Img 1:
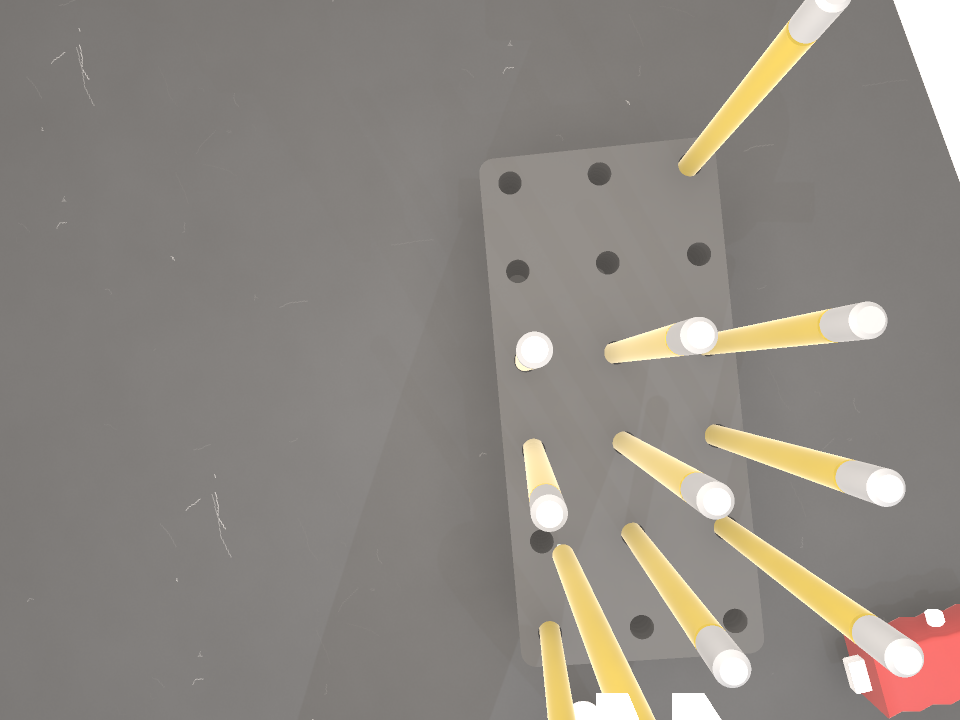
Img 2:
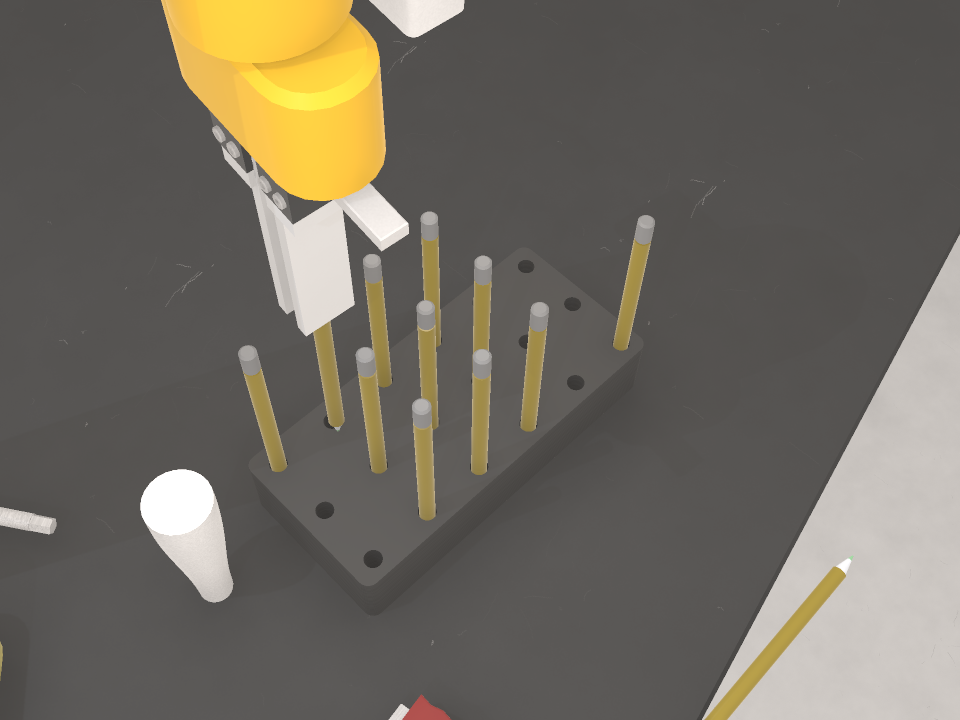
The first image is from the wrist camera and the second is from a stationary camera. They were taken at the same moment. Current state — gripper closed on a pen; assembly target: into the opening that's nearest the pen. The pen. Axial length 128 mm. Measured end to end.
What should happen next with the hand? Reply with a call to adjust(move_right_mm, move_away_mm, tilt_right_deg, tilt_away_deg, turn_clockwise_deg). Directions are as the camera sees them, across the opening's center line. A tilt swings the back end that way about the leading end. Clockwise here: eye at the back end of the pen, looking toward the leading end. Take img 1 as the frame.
adjust(-5.7, -2.3, -3, -2, 0)

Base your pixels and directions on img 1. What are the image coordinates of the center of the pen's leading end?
(558, 544)

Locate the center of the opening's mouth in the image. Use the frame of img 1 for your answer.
(541, 541)

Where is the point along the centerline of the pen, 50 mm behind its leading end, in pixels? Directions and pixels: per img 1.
(583, 602)

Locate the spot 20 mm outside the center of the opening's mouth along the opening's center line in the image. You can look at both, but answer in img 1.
(544, 559)

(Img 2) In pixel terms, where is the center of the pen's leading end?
(338, 430)

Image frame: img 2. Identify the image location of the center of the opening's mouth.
(332, 420)

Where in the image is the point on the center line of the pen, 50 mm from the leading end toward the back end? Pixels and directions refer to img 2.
(330, 380)

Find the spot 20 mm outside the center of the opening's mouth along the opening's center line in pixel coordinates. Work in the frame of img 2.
(328, 399)

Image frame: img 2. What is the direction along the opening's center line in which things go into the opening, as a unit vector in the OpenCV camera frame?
[-0.01, 0.53, 0.85]

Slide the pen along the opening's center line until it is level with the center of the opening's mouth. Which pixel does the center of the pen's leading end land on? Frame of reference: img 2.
(338, 430)

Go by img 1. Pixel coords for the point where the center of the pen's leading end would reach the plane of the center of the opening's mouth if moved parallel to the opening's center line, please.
(558, 544)

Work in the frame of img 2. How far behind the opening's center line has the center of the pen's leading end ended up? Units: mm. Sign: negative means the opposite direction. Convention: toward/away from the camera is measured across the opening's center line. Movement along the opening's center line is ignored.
-5.9

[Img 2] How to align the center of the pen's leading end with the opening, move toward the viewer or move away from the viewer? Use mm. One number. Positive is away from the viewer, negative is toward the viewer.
+5.9

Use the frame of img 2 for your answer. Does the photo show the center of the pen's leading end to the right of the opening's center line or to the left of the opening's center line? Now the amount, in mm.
right, 1.8 mm

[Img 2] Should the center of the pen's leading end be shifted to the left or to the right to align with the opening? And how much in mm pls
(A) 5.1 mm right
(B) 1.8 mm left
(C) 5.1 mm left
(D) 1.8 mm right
B
